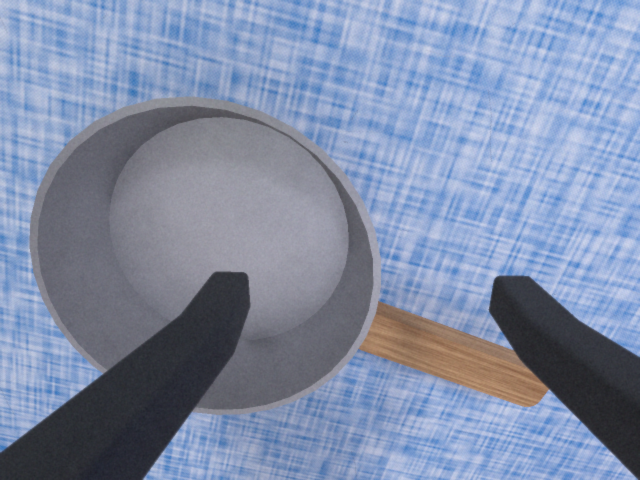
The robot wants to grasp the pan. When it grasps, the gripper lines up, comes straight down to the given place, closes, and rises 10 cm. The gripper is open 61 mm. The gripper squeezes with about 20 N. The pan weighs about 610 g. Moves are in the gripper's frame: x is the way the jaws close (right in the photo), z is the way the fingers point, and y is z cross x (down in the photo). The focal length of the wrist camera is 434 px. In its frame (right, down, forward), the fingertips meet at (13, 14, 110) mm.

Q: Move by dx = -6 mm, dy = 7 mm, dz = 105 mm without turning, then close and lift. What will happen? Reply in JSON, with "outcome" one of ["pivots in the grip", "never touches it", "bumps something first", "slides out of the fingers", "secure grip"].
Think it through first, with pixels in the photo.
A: Open fingertips: (276, 199) and (402, 200)
Their height above the table: 25 mm
Way in: clear.
The fingers overlap it by 26 mm from their tips.
Width at the pads: 13 mm
Once gripped, the pads press on it about 30° from head-on.
Weight: about 610 g
Center of mass: (234, 254), 72 mm horizontally from the middle of where it's gripped
That's more twist than the pads can resist.
Answer: {"outcome": "pivots in the grip"}
